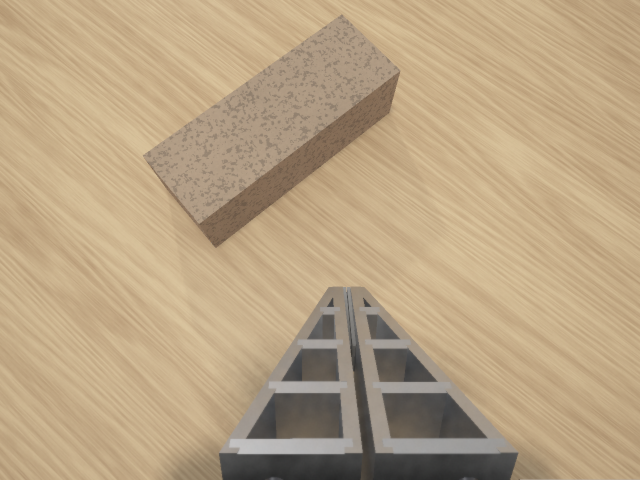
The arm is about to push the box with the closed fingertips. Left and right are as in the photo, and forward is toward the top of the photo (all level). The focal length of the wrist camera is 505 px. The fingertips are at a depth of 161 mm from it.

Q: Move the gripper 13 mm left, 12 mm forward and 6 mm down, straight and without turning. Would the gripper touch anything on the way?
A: No.

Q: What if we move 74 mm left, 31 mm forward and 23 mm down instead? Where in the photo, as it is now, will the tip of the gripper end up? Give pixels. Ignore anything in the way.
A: (145, 229)

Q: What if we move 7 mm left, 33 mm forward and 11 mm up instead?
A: (323, 188)

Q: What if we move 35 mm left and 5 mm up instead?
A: (234, 296)
